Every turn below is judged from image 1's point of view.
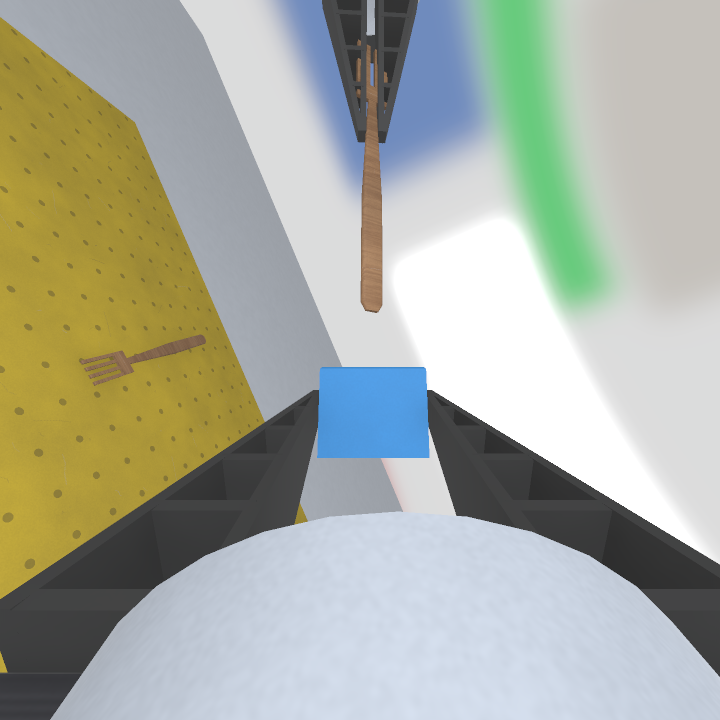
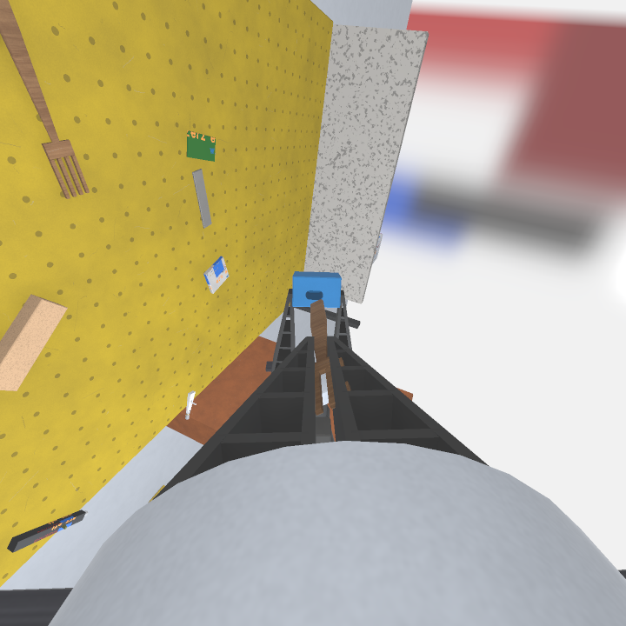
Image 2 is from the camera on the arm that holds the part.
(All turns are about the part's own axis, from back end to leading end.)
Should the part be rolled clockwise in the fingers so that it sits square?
no

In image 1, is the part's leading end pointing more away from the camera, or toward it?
toward

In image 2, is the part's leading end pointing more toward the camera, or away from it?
away
